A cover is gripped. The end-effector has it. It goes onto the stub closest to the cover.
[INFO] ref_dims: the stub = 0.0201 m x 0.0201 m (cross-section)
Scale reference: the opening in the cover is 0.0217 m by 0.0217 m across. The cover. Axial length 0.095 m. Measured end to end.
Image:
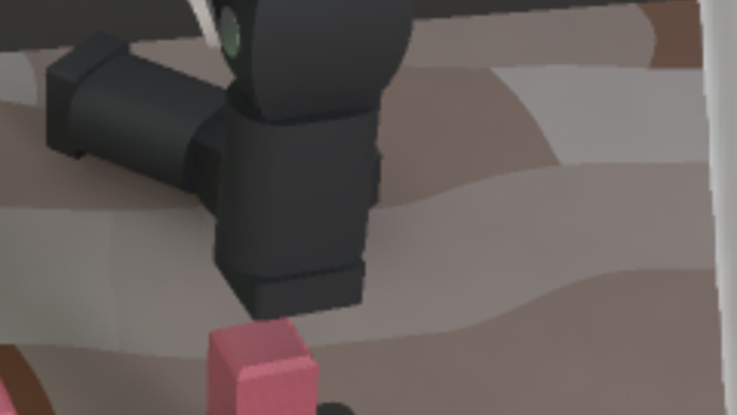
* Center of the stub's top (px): (263, 341)
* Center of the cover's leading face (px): (287, 281)
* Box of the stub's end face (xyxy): [219, 316, 308, 367]
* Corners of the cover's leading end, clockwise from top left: (210, 258), (318, 240), (364, 304), (254, 324)
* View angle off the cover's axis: 55.9 deg
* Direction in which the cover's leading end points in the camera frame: [-0.10, 0.78, 0.62]
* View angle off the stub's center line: 53.9 deg
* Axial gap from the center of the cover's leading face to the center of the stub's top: 1.6 cm
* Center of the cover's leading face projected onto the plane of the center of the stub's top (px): (284, 338)
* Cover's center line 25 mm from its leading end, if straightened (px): (291, 189)
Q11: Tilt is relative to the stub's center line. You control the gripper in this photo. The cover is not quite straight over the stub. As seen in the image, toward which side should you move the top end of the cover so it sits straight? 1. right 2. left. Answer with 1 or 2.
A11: 2
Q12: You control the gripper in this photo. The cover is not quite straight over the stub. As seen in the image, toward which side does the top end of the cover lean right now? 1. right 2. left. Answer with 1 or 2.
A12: 1
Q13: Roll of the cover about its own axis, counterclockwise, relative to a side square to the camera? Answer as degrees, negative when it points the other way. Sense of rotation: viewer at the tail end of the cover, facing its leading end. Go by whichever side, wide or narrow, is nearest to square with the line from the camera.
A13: 25.3
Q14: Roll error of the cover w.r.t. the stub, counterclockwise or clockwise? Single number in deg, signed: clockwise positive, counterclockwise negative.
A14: -1.9
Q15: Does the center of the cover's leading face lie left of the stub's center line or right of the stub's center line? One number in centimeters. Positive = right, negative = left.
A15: 0.5
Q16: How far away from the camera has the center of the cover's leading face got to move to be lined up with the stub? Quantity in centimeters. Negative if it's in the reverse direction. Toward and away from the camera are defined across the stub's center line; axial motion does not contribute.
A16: -0.2
